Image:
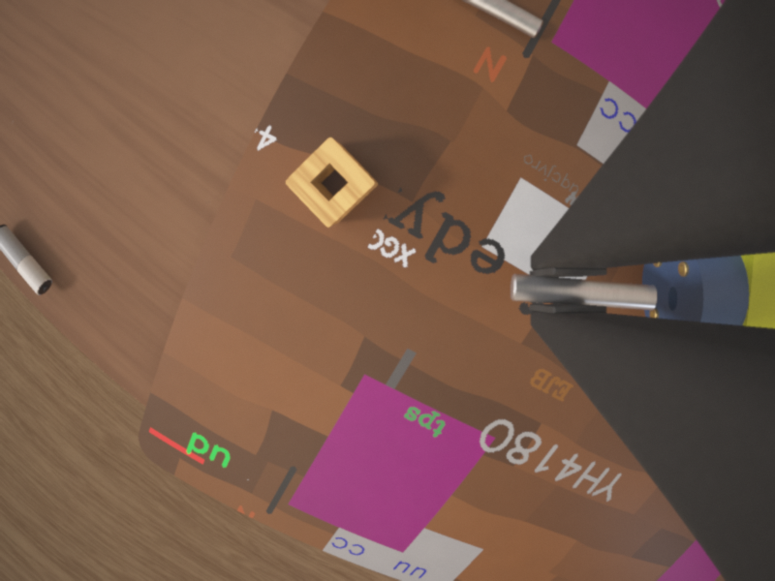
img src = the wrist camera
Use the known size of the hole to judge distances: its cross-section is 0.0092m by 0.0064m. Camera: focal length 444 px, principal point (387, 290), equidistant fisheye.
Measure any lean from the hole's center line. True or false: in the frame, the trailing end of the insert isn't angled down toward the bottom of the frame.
True
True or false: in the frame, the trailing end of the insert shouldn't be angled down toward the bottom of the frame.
False
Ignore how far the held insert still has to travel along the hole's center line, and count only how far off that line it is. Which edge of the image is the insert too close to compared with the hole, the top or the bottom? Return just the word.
top
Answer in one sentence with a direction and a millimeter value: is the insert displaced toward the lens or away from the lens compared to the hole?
It is displaced 3.3 mm toward the lens.
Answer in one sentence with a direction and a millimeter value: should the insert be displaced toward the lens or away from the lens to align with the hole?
It should be displaced 3.3 mm away from the lens.
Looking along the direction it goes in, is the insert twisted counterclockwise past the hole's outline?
Yes.
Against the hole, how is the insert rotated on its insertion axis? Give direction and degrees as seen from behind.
Anticlockwise 13°
